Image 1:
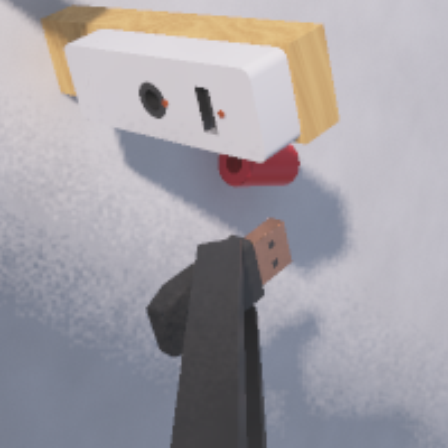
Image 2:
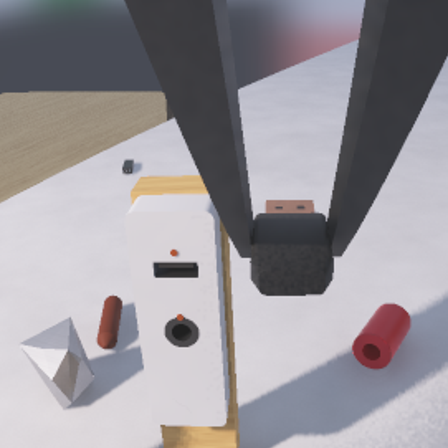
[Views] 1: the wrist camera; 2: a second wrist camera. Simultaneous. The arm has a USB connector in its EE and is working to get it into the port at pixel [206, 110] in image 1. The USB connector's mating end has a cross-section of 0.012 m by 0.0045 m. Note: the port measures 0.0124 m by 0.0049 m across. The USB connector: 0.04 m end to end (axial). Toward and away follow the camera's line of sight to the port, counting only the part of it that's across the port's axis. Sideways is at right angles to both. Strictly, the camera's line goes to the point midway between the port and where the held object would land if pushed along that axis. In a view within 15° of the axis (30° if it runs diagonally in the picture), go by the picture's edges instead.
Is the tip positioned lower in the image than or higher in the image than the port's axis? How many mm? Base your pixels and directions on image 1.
Lower, 35.8 mm
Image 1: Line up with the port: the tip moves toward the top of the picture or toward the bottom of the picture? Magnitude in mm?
Up, 35.8 mm
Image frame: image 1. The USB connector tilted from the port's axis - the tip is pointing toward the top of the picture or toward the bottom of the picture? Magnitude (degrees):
0 degrees
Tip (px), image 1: [281, 239]
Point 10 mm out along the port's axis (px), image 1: [176, 128]
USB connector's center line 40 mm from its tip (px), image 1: [161, 331]
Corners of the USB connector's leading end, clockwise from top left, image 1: [270, 216], [284, 220], [292, 262], [278, 257]
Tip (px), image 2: [289, 207]
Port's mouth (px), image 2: [175, 270]
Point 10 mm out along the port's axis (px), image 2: [169, 287]
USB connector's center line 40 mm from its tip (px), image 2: [292, 282]
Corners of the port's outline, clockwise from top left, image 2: [152, 261], [197, 261], [198, 278], [154, 278]
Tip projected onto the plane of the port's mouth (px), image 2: [289, 205]
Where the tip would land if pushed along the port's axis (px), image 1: [286, 236]
